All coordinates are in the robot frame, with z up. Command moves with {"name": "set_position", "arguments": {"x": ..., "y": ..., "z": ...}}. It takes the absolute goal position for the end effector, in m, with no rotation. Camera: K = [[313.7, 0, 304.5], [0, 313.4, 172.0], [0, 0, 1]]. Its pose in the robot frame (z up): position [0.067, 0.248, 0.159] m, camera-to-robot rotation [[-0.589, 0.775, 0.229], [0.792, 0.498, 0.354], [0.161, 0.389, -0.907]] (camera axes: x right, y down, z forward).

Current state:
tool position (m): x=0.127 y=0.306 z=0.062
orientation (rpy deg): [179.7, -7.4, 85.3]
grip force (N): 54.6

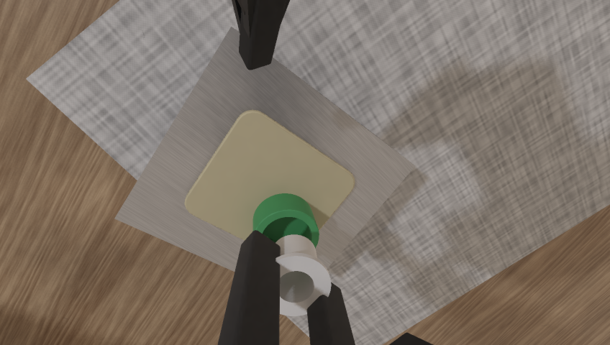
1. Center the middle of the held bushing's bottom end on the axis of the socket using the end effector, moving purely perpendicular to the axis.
{"name": "set_position", "arguments": {"x": 0.131, "y": 0.307, "z": 0.062}}
